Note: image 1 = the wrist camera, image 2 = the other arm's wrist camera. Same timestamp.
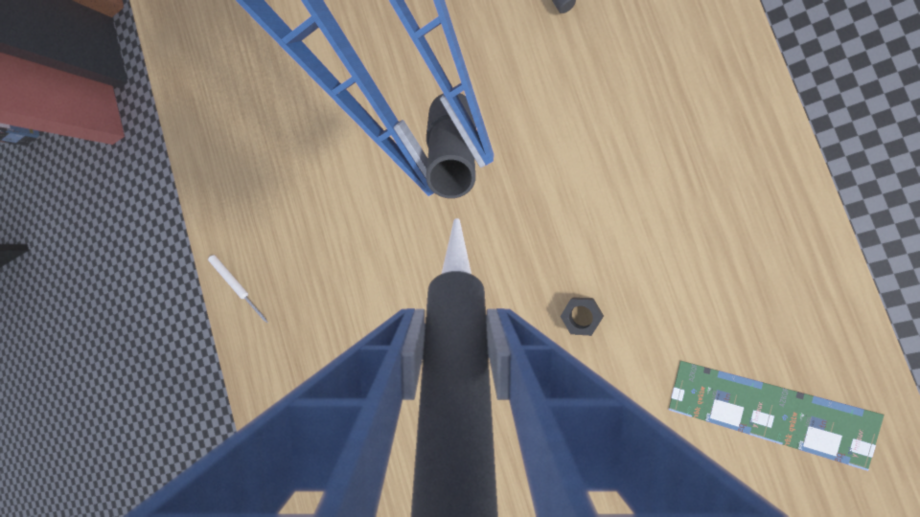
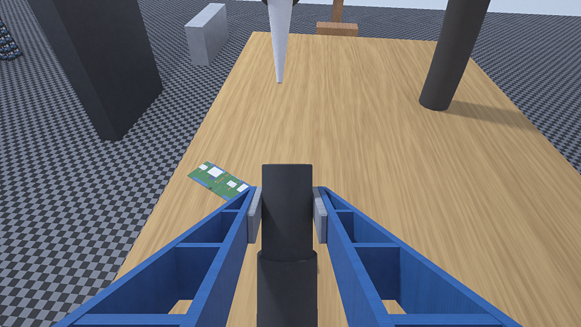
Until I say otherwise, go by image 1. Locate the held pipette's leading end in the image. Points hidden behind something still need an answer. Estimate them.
(456, 221)
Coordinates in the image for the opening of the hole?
(450, 178)
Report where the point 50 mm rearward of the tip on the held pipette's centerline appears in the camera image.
(455, 358)
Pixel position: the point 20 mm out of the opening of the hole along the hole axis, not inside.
(450, 211)
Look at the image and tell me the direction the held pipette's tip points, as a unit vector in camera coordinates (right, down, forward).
[0.01, -0.65, 0.76]
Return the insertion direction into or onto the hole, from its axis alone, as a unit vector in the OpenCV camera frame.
[0.00, -0.65, 0.76]
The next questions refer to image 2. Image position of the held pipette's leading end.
(279, 82)
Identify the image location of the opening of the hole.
(287, 164)
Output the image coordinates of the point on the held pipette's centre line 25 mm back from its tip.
(280, 10)
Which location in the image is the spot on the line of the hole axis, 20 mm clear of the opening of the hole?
(287, 106)
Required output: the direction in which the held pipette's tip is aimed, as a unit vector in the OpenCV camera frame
[-0.01, 1.00, -0.03]
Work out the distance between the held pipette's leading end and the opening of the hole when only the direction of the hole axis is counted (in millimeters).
28 mm
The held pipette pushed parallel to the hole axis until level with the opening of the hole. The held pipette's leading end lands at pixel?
(279, 164)
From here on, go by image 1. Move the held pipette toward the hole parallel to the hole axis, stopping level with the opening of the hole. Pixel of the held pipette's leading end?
(456, 173)
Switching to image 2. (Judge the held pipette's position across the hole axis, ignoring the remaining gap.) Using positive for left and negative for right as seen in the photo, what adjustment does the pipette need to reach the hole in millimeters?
-3 mm
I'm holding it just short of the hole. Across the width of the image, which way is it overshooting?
To the left.
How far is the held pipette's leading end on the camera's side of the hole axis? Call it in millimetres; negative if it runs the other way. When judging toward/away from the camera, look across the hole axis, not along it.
0
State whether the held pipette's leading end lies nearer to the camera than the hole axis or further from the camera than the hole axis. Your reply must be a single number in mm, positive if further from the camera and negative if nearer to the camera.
0
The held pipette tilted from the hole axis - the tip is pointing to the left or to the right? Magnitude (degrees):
0 deg
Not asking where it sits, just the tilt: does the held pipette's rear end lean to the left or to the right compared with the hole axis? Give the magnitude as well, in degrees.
0 deg
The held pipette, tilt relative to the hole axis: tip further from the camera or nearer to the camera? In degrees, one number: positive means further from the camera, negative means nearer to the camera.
0
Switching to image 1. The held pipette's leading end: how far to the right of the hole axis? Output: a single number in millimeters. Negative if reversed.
2
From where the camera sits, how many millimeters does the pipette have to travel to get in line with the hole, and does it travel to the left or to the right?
2 mm, to the left
